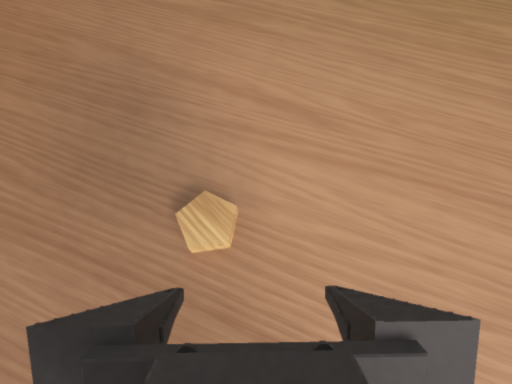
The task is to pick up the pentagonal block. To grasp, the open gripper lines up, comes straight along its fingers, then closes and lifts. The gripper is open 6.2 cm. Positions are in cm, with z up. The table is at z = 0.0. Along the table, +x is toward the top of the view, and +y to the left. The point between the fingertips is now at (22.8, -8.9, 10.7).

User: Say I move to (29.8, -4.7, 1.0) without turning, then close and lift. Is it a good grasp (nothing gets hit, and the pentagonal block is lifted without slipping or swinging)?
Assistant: Yes

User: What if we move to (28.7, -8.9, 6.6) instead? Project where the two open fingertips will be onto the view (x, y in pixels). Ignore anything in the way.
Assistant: (208, 210) and (301, 209)

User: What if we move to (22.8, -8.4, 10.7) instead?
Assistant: (172, 293) and (313, 291)
